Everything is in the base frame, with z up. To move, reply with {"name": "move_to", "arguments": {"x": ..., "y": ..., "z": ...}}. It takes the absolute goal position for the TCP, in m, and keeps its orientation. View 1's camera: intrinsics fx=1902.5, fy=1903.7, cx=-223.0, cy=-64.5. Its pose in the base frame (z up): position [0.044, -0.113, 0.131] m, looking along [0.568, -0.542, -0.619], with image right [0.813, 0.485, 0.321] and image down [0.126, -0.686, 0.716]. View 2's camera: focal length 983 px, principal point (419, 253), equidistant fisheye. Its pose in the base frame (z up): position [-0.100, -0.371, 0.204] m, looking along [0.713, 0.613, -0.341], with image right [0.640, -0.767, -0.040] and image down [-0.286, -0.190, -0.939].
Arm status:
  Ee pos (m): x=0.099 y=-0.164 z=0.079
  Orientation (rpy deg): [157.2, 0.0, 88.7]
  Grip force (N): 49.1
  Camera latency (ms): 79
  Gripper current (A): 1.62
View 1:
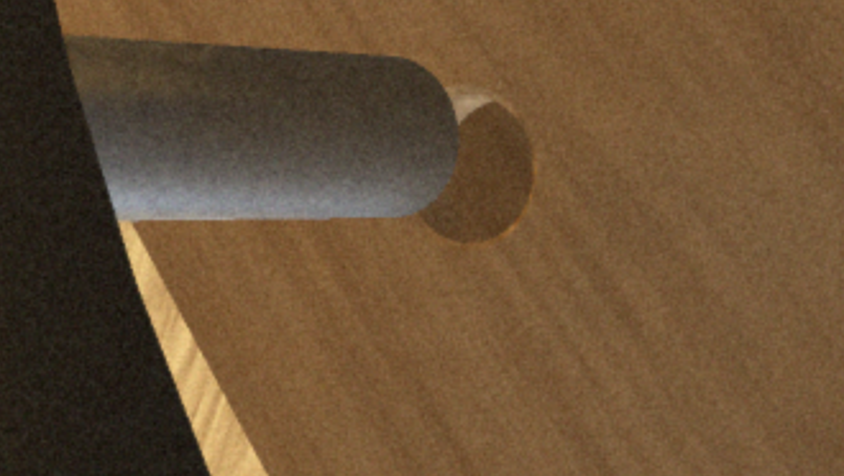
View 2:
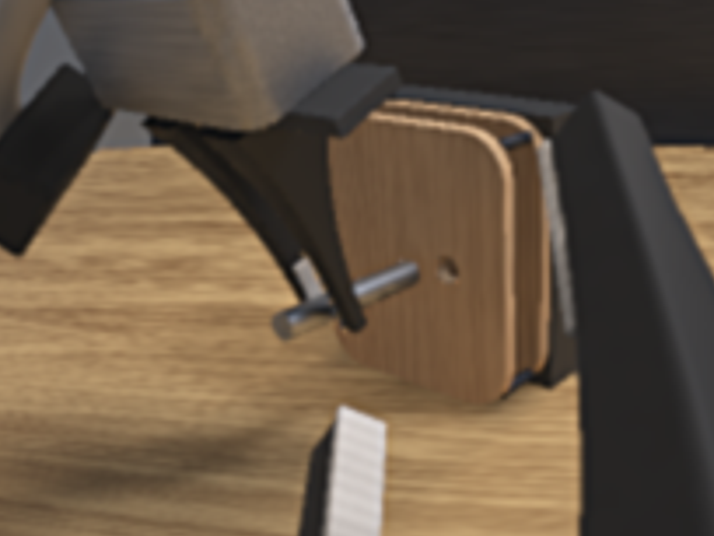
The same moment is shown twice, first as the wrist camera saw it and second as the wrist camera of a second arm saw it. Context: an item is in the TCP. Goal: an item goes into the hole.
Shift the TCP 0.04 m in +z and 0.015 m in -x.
{"name": "move_to", "arguments": {"x": 0.084, "y": -0.164, "z": 0.119}}
